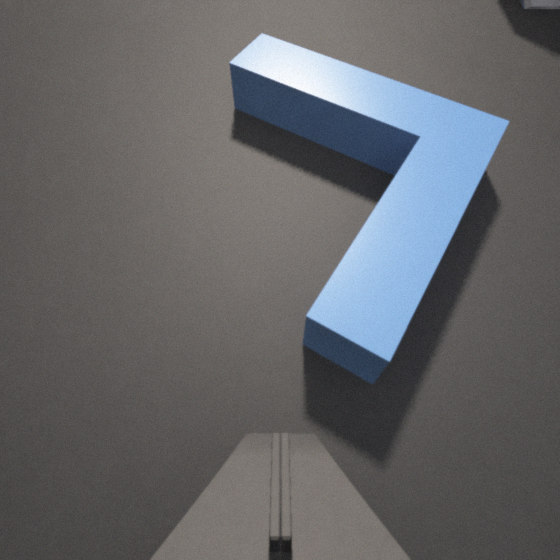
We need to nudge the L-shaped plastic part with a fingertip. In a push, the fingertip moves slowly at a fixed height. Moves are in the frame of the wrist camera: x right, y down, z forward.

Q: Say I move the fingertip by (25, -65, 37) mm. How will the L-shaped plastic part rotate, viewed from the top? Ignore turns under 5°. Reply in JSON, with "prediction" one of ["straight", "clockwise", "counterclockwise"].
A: {"prediction": "straight"}
